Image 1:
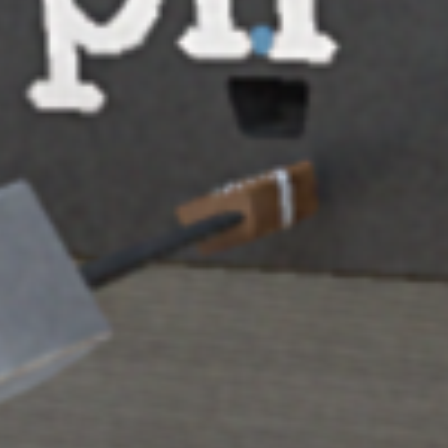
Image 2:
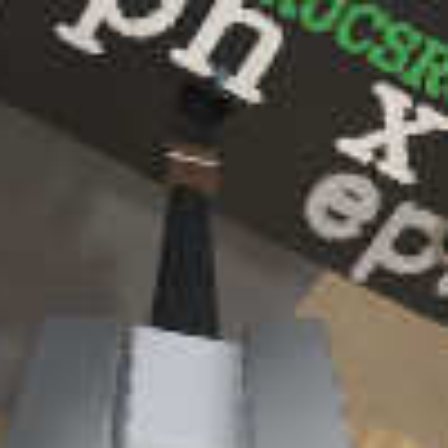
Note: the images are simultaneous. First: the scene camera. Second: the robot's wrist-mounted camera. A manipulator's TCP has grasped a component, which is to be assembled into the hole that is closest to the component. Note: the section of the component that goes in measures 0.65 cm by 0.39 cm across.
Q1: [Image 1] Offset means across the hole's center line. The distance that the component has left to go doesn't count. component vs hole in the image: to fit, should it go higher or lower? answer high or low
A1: high
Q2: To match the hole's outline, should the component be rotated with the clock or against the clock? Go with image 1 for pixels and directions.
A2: with
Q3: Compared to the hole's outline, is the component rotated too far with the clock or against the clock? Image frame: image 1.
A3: against
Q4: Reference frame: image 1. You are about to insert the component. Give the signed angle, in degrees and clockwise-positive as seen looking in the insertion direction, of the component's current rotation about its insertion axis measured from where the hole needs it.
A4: -17°
